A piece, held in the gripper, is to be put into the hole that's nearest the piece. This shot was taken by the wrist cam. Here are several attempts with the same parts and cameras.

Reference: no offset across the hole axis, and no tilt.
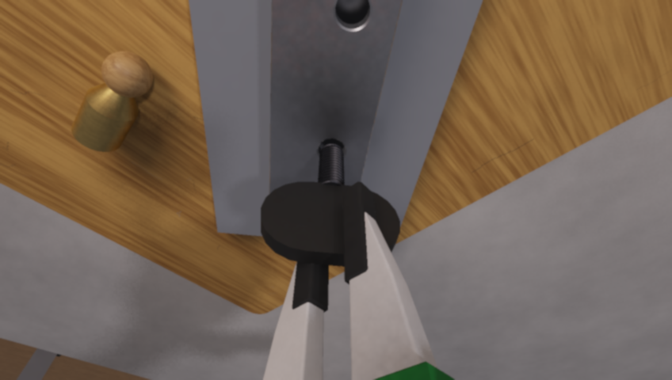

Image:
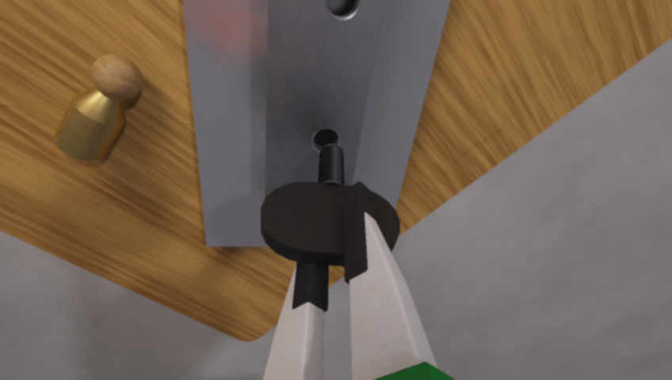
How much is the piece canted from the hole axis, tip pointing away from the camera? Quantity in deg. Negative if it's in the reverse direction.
-5
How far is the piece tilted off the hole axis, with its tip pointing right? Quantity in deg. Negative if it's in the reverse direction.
9
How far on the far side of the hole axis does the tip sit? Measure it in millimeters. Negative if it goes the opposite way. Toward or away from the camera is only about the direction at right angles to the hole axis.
1.8
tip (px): [331, 153]
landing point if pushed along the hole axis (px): [329, 144]
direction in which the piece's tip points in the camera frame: [0.00, -0.64, 0.77]

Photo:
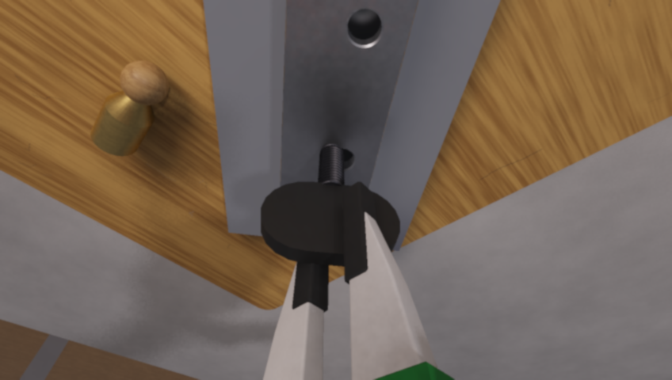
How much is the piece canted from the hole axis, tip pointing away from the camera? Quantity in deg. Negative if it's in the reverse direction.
1
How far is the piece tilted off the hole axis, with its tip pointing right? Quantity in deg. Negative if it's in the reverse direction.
-2
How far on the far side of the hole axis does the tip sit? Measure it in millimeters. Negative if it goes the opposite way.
-4.7
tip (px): [331, 153]
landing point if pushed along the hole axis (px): [331, 150]
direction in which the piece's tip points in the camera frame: [0.00, -0.64, 0.77]

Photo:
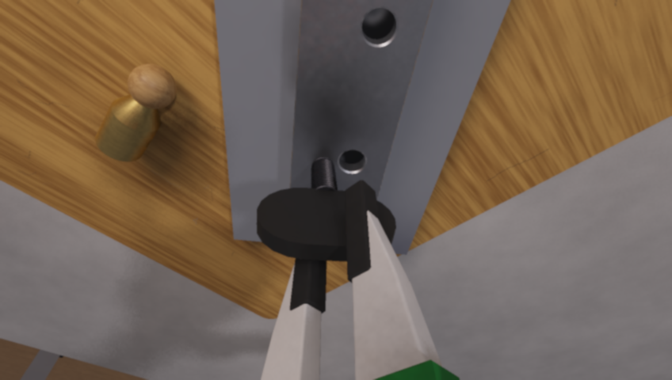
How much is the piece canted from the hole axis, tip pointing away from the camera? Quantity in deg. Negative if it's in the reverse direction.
9
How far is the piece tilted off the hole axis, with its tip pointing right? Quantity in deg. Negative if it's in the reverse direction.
-4
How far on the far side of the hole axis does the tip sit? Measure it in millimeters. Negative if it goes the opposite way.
2.0
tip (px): [322, 167]
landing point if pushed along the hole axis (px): [322, 165]
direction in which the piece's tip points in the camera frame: [-0.06, -0.51, 0.86]

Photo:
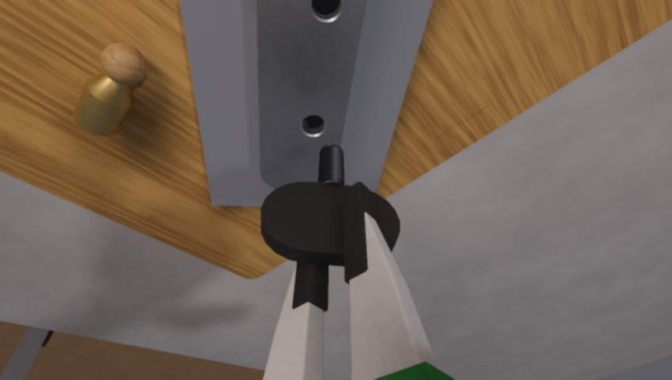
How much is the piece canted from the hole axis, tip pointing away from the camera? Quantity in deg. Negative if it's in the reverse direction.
5
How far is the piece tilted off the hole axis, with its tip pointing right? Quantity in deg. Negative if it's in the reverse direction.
5
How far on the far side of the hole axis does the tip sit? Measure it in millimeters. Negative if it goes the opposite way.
-4.6
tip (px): [331, 153]
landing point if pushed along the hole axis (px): [326, 116]
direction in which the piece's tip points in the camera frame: [0.00, -0.64, 0.77]

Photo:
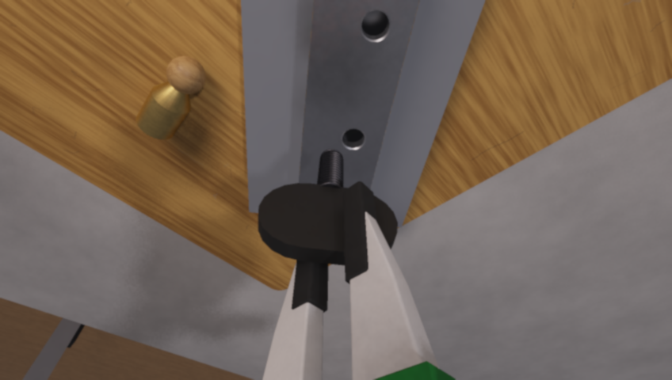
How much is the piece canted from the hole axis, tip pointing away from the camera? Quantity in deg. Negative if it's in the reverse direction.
4
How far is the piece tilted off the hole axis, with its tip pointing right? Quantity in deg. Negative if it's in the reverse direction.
1
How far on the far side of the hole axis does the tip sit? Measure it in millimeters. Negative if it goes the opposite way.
-9.5
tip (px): [331, 158]
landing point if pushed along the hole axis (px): [332, 122]
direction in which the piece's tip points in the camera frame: [0.02, -0.59, 0.81]

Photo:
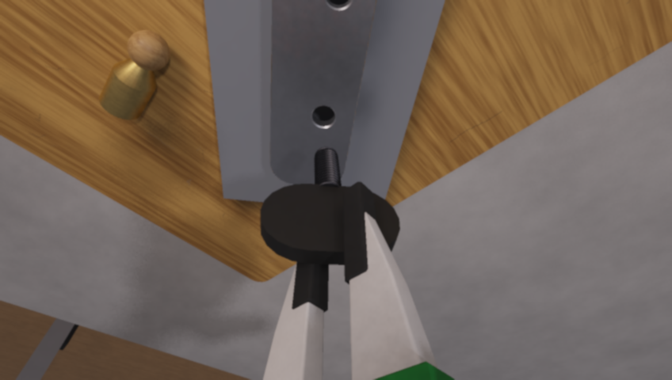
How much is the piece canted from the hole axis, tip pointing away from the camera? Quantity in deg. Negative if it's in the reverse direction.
2
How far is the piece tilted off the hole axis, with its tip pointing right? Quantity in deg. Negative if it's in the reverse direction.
-3
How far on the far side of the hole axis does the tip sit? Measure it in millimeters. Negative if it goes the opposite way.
0.9
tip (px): [326, 156]
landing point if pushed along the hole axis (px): [327, 118]
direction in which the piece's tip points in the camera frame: [-0.06, -0.61, 0.79]

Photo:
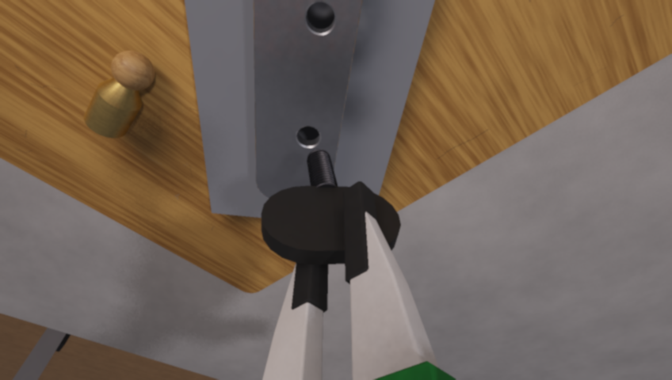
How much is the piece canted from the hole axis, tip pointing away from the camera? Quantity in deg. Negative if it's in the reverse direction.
4
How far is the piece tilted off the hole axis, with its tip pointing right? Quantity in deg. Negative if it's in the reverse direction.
-8
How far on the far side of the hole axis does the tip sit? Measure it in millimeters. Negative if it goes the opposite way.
-6.3
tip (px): [318, 158]
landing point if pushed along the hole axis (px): [320, 126]
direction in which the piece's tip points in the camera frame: [-0.15, -0.59, 0.79]
